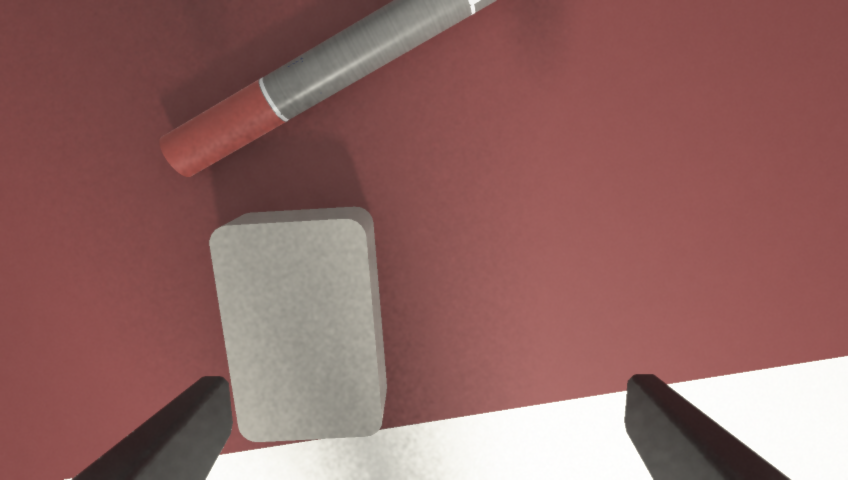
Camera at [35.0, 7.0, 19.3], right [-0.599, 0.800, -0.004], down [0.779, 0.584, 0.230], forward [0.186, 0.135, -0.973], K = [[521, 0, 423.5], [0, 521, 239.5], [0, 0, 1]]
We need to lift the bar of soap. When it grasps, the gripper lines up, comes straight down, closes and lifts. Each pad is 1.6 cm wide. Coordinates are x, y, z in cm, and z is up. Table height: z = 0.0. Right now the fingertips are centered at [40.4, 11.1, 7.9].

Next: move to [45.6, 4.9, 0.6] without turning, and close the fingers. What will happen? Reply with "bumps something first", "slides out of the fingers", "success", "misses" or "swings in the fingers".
bumps something first
